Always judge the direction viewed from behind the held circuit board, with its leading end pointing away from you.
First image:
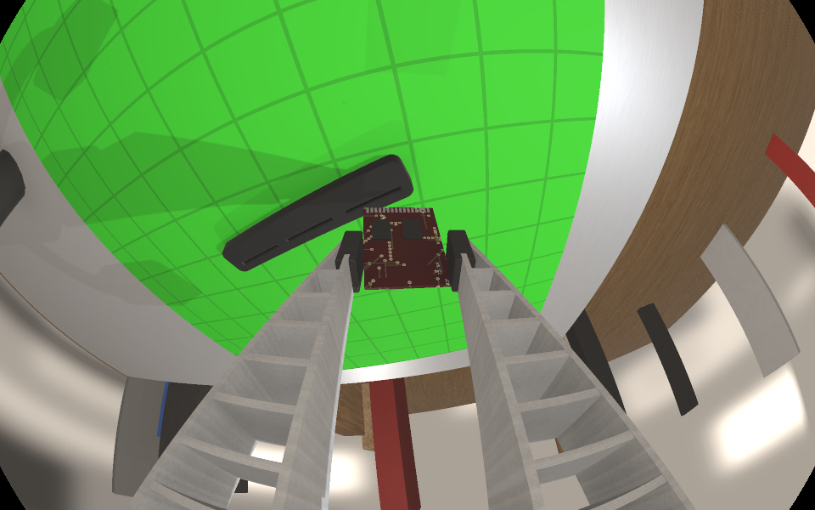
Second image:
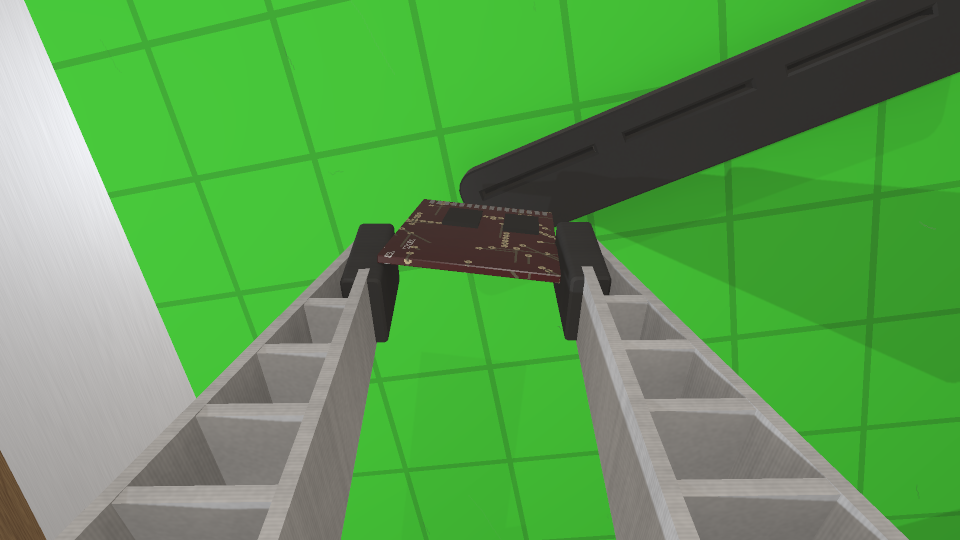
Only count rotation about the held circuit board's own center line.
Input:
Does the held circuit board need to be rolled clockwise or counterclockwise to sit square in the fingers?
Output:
counterclockwise
